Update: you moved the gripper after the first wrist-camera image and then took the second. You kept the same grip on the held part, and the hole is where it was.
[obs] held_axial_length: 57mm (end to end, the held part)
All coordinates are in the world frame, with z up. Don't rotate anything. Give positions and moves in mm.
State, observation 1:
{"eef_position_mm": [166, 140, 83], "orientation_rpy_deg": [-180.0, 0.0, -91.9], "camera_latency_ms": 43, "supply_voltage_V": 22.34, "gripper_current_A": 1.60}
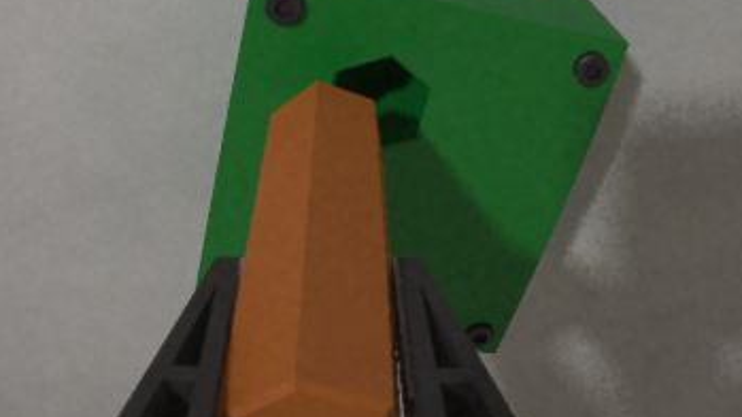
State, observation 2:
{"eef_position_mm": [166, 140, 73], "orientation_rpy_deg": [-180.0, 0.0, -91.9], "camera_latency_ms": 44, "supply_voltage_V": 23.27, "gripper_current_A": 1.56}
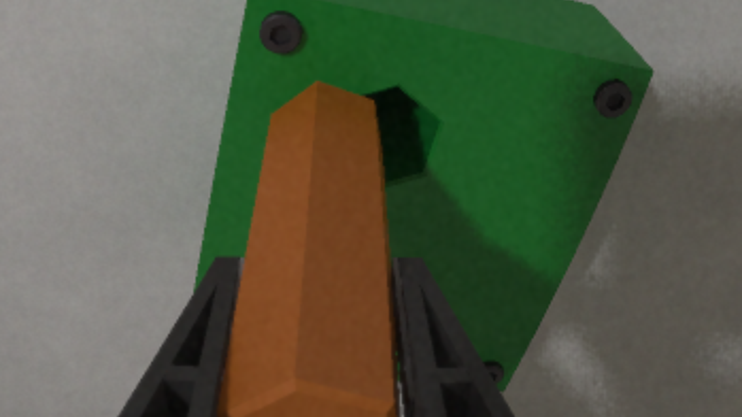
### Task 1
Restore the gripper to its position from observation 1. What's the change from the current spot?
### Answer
[0, 0, 10]
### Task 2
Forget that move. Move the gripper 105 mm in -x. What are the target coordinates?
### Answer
[61, 140, 73]
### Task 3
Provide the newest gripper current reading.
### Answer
1.56 A
